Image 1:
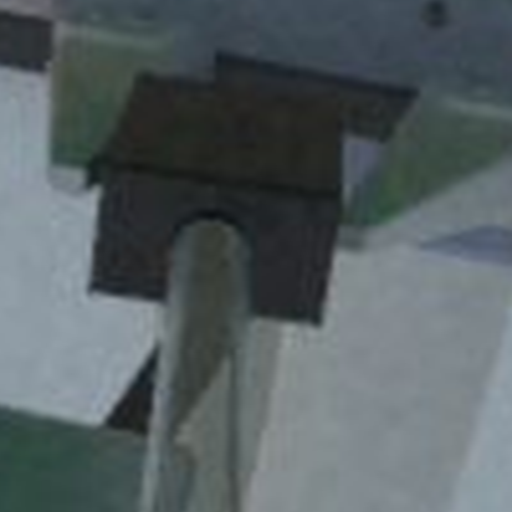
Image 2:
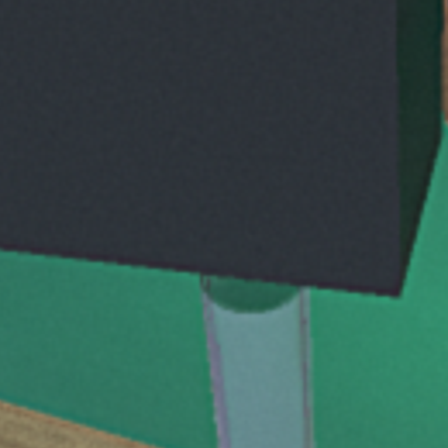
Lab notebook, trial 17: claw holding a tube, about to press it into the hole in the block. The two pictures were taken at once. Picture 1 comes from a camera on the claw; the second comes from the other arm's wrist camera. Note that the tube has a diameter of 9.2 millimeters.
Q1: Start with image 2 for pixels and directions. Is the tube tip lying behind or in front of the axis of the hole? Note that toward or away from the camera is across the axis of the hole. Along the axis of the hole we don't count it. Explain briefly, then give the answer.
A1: Image 2: tip at [254, 273], hole at [237, 202]
Image 1: tip at [210, 256], hole at [209, 248]
Let g be the gap along the axis, d the offset away from image 2's camera, and s the offset to the right in image 2
s ≈ 0.7 mm
In image 2 it looks 6.5 mm out along the axis: 0.68 g - 0.74 d = 6.5
In image 1 it looks 0.9 mm out along the axis: 0.3 g - 0.91 d - 0.28 s = 0.9
Solving: g = 12.9 mm, d = 3.0 mm
=> Behind
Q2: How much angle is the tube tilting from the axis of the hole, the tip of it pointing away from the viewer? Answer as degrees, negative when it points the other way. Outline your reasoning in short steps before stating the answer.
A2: Tip at [254, 273]
20 mm back along its center line: [264, 398]
If it were straight, that would be at [270, 401]
The difference has a component of 3.8 px away from the viewer
At about 8.2 px/mm, that's 3.8 / 8.2 = 0.5 mm
Its rear end leans asin(0.5 / 20) = 1° that way, so its tip points toward the viewer
=> -1
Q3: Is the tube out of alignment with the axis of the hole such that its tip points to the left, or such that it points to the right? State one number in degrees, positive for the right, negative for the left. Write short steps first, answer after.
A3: Tip at [254, 273]
20 mm back along its center line: [264, 398]
If it were straight, that would be at [270, 401]
The difference has a component of 6.1 px to the left
At about 10.78 px/mm, that's 6.1 / 10.78 = 0.6 mm
Its rear end leans asin(0.6 / 20) = 2° that way, so its tip points to the right
=> 2
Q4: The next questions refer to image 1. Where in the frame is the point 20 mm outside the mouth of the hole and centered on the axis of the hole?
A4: [200, 297]
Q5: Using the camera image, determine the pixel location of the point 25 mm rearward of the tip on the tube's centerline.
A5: [206, 321]
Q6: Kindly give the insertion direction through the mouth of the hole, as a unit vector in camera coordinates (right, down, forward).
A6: [0.04, -0.39, 0.92]
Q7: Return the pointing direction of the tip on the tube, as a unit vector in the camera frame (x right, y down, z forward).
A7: [0.00, -0.38, 0.92]
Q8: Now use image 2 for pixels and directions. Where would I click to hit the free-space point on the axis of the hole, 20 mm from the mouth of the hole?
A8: [256, 348]
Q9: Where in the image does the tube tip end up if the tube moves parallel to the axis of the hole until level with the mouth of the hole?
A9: [242, 175]
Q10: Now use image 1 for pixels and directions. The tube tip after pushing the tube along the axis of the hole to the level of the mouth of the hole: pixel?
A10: [216, 225]
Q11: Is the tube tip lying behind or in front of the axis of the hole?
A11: In front
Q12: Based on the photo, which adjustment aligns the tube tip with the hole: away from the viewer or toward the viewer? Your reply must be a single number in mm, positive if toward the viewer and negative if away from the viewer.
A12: -3.1
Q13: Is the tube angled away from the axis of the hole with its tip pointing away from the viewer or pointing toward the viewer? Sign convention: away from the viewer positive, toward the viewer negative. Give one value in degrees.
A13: 1
